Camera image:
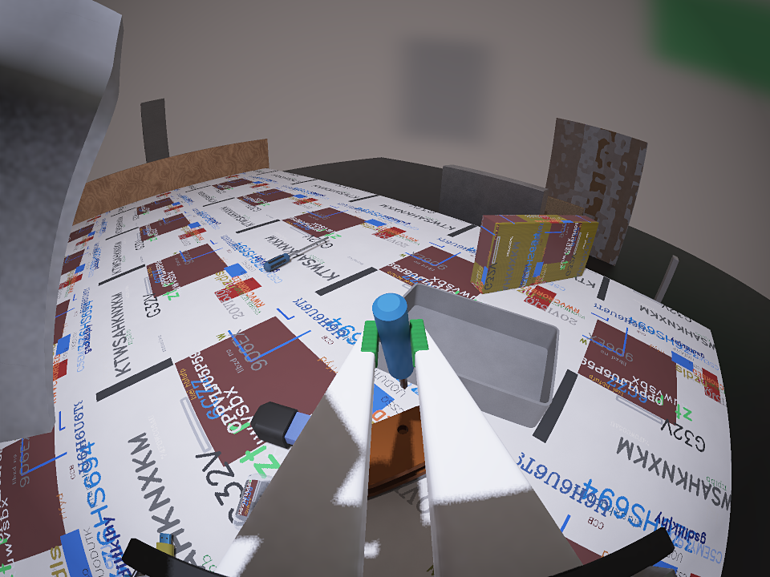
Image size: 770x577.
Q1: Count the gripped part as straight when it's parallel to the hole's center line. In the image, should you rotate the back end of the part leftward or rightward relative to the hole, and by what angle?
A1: Rightward, 4.0°

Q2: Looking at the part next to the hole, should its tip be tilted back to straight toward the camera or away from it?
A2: Its tip should be tilted back toward the camera.

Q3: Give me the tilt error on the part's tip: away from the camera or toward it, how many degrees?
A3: Away from the camera, 14.8°

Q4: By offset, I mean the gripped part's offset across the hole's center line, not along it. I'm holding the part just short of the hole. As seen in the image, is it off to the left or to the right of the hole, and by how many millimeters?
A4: To the right, 1 mm

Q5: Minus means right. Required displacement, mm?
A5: 1 mm

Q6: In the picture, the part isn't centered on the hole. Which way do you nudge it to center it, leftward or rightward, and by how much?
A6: Leftward, 1 mm
